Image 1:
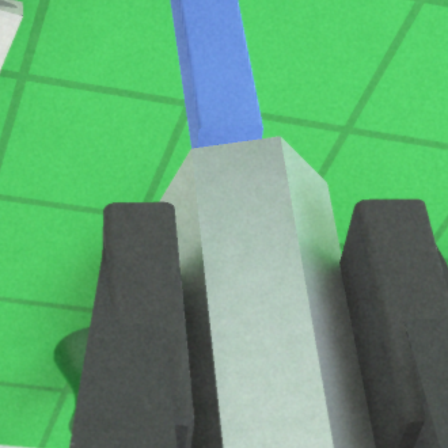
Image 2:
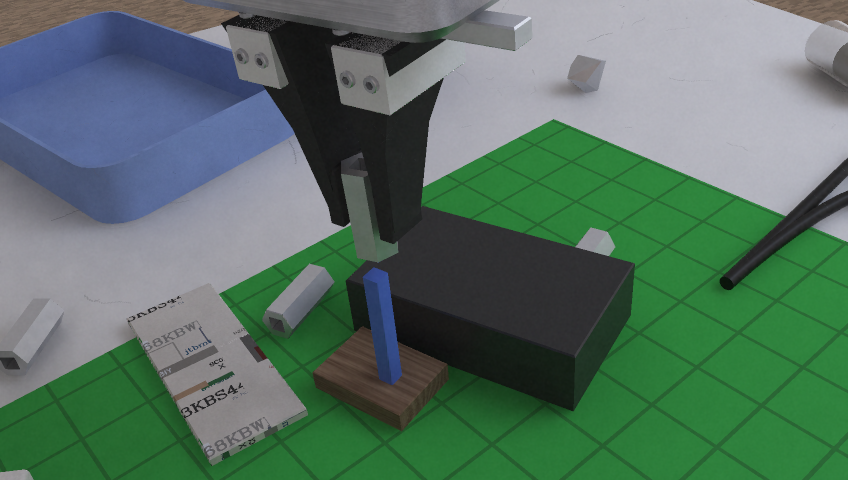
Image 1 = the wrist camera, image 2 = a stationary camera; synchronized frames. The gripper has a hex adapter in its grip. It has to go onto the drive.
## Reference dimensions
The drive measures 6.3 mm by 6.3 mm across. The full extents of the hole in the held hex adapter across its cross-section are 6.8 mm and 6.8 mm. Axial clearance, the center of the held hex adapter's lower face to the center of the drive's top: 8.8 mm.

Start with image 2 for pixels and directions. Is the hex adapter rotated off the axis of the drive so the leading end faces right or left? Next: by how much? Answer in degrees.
Right, 1 deg

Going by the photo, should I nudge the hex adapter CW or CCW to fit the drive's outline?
Nudge it 10° CW.

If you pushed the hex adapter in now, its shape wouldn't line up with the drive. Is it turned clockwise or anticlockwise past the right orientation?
It's turned anticlockwise past it.

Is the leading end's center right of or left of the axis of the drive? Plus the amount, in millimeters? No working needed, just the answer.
Right, 2.0 mm

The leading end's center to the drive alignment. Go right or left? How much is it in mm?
Left, 2.0 mm

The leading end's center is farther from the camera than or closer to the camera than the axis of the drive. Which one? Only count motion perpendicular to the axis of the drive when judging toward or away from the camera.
Farther

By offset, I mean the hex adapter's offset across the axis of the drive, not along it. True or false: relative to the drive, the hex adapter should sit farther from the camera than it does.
False
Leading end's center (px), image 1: (241, 191)
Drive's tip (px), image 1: (228, 149)
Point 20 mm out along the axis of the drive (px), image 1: (255, 306)
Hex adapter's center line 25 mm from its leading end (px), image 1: (272, 418)
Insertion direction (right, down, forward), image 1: [-0.04, -0.78, 0.63]
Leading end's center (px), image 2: (377, 249)
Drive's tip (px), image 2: (375, 275)
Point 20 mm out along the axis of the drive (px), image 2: (367, 226)
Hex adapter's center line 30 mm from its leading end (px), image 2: (364, 172)
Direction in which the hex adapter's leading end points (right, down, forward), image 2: [0.11, 0.81, 0.58]
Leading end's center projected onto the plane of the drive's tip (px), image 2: (380, 269)
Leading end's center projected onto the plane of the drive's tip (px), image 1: (229, 126)
